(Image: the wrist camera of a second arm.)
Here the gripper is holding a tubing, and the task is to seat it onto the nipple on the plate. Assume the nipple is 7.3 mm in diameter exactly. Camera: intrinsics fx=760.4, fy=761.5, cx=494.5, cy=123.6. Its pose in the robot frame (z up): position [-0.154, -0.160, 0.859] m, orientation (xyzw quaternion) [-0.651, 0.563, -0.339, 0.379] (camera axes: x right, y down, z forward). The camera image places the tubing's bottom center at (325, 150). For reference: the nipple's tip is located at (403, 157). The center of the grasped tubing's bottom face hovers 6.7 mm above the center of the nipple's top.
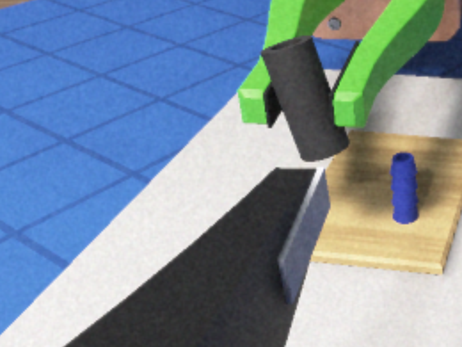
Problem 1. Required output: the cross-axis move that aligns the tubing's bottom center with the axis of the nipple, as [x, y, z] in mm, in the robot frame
[10.8, -17.0, 0.0]
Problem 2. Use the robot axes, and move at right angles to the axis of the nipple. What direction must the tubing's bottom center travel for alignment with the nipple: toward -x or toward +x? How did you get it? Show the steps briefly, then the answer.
Move to the right ≈ 19.6 mm, along [0.32, -0.95, 0.00]
Move away from the viewer ≈ 4.8 mm, along [0.95, 0.32, 0.00]
x: 19.6 × 0.32 + 4.8 × 0.95 = 10.8 mm
So: +x
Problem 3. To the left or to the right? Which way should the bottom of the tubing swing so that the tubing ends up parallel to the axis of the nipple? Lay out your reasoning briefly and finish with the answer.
Bottom at (325, 150)
20 mm back along its center line: (298, 77)
If it were straight, that would be at (318, 79)
The difference has a component of 20.6 px to the left
At about 4.23 px/mm, that's 20.6 / 4.23 = 4.9 mm
Its back end leans asin(4.9 / 20) = 14° that way, so its bottom points to the right
So: left
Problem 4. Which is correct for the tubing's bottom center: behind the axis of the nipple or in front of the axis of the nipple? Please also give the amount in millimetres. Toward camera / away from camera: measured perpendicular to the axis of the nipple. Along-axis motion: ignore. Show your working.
Bottom at (325, 150), nipple at (403, 157)
Gap along the axis ≈ 6.7 mm
Pushed straight on, it lands at (328, 173)
Its miss has a component of 9.6 px toward the viewer
Scale that way ≈ 2.0 px/mm
Offset = 9.6 / 2.0 = 4.8 mm
So: in front, 4.8 mm
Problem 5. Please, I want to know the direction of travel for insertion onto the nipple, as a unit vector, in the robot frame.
[0.00, 0.00, -1.00]
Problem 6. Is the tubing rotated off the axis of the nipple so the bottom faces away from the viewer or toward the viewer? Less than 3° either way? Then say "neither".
toward
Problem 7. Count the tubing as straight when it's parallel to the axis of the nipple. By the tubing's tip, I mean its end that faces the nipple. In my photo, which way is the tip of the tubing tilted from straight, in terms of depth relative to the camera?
Toward the camera
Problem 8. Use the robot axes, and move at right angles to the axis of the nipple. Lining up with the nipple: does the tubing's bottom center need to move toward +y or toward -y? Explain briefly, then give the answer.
Move to the right ≈ 19.6 mm, along [0.32, -0.95, 0.00]
Move away from the viewer ≈ 4.8 mm, along [0.95, 0.32, 0.00]
y: 19.6 × -0.95 + 4.8 × 0.32 = -17.1 mm
So: -y
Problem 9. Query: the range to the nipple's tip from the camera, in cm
20.5 cm
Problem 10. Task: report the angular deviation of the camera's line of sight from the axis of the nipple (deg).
59°
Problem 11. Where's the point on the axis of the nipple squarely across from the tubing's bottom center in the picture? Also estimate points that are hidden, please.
(401, 135)
